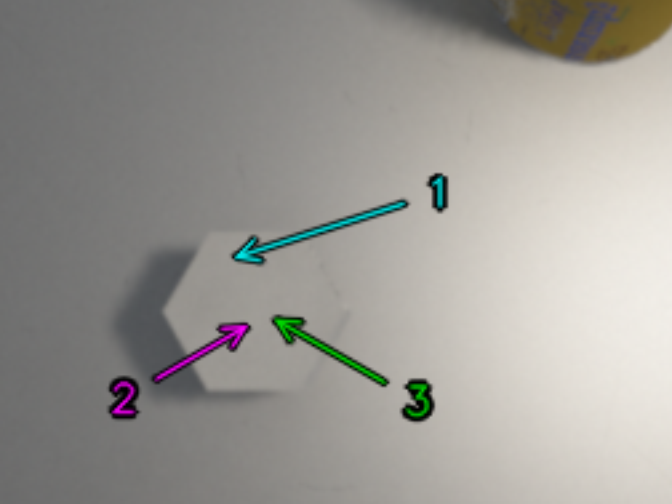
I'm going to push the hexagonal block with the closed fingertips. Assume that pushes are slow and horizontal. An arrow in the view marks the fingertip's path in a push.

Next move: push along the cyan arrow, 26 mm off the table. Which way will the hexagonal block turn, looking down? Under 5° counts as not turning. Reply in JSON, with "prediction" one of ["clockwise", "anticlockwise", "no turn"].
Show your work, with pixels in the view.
The push goes from [404, 203] to [237, 256].
In the view, it goes mostly left.
The center of mass is at [263, 313].
The push's line passes above the center of mass.
Pushing left, above the center of mass, turns it counterclockwise.
Answer: {"prediction": "anticlockwise"}
